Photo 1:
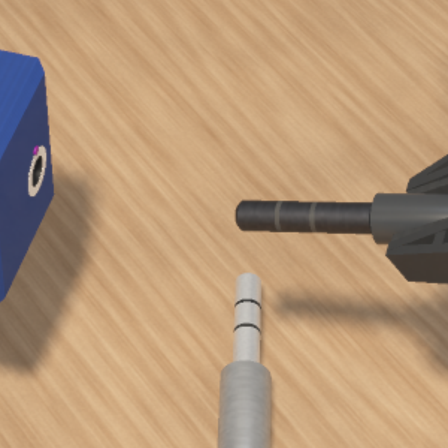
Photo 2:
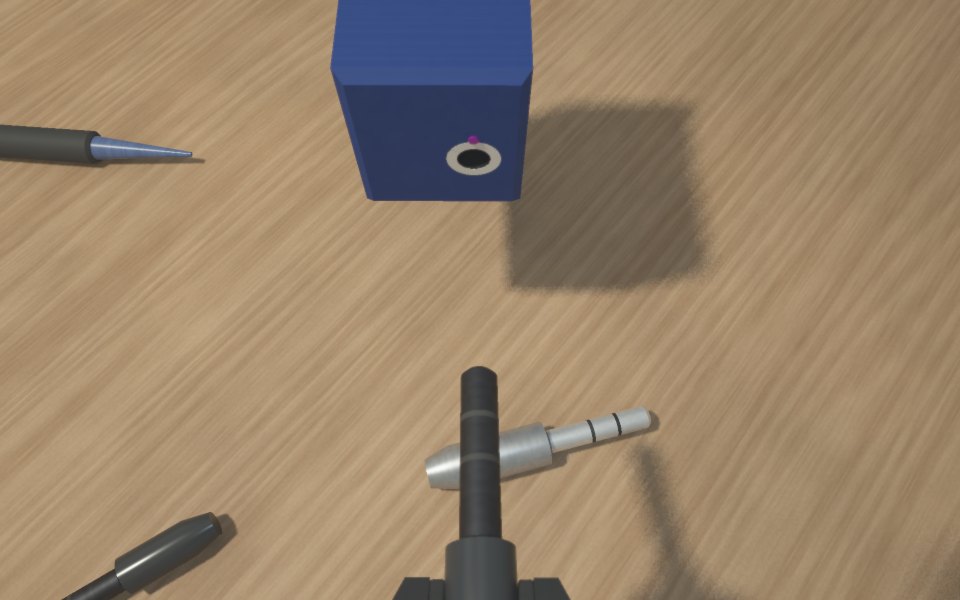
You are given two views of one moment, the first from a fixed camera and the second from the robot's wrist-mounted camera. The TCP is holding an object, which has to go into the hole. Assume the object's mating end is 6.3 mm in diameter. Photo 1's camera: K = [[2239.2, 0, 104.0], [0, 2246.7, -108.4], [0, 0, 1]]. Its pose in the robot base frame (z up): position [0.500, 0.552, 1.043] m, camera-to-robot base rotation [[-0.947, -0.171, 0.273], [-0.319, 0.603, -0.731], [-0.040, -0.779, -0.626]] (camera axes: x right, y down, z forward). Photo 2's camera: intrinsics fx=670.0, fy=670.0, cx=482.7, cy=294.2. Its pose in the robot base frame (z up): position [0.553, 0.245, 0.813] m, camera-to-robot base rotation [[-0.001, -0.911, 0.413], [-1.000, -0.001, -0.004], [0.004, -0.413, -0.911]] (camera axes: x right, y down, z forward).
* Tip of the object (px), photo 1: (238, 215)
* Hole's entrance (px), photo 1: (37, 171)
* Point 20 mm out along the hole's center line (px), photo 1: (127, 190)
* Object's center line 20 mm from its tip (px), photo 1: (330, 217)
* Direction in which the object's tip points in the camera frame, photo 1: [-0.91, 0.04, 0.41]
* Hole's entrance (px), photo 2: (473, 159)
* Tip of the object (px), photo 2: (479, 372)
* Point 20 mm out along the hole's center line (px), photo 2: (473, 248)
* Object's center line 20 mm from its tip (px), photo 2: (480, 483)
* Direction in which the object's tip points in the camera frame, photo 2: [-0.01, -0.78, 0.63]
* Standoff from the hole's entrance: 44 mm
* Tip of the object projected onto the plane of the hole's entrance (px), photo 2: (479, 162)
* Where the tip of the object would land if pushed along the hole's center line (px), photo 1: (39, 171)
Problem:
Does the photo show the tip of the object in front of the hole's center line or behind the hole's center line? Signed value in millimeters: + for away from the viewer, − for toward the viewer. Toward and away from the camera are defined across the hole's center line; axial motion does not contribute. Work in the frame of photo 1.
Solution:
2
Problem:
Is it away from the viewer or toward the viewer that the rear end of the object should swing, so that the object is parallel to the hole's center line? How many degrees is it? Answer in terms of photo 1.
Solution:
11° away
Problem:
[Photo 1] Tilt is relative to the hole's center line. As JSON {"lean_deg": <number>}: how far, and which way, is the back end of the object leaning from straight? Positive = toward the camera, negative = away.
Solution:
{"lean_deg": 11}
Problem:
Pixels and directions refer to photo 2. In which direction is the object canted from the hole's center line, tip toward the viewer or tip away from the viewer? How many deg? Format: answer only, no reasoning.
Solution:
15° away
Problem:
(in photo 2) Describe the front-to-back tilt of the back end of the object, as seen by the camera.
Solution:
Leaning toward the camera
